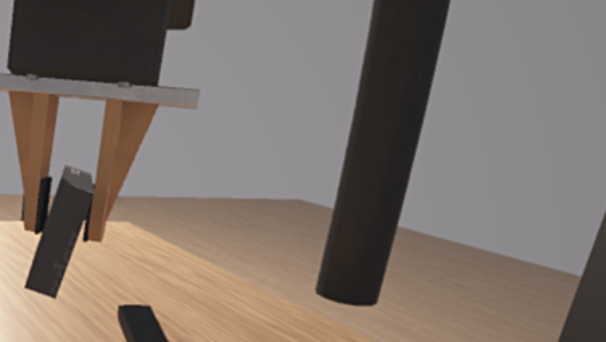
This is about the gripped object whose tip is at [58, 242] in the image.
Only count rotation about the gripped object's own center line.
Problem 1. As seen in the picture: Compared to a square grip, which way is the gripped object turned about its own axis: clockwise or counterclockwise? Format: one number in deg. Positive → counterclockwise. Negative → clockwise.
-12
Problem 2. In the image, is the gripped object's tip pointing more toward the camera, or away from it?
Toward
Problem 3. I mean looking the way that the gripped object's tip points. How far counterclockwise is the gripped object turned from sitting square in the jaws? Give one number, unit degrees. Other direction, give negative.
+12
